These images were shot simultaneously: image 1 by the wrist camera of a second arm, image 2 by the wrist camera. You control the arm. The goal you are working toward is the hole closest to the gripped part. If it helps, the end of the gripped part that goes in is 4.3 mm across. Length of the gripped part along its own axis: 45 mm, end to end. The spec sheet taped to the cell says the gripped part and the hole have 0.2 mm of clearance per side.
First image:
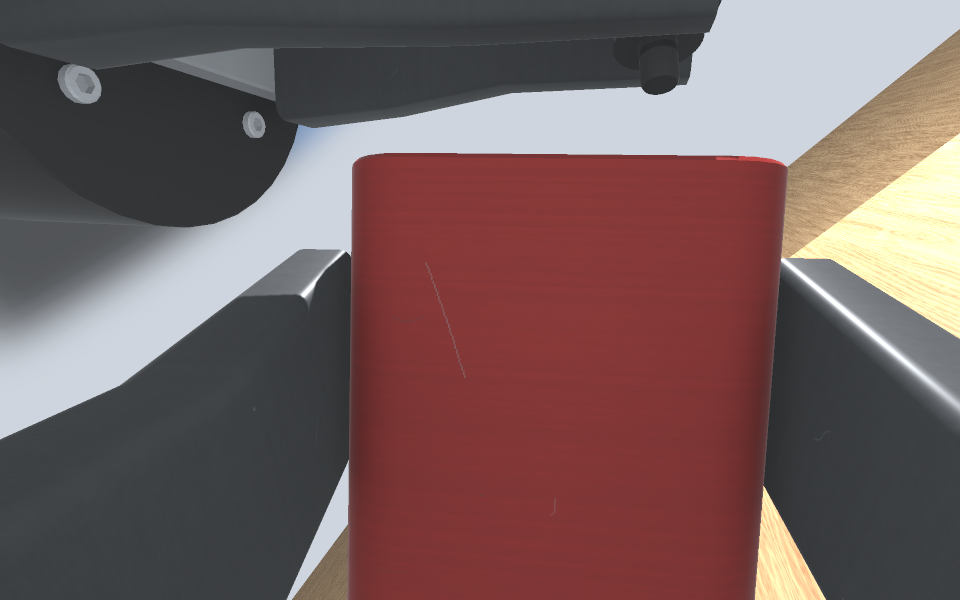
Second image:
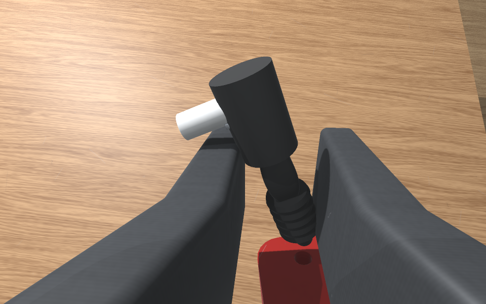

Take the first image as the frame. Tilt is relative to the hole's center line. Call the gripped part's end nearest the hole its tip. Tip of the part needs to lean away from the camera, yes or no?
Yes
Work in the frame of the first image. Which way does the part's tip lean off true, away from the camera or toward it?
Toward
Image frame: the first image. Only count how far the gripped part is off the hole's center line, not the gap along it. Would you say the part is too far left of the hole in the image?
Yes
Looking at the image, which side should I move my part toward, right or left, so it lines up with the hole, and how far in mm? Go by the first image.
Right, 3.3 mm
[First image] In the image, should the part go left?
No
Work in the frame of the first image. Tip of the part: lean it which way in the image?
Left
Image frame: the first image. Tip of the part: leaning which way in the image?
Right
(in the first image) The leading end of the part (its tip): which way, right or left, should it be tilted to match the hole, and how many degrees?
Left, 6°
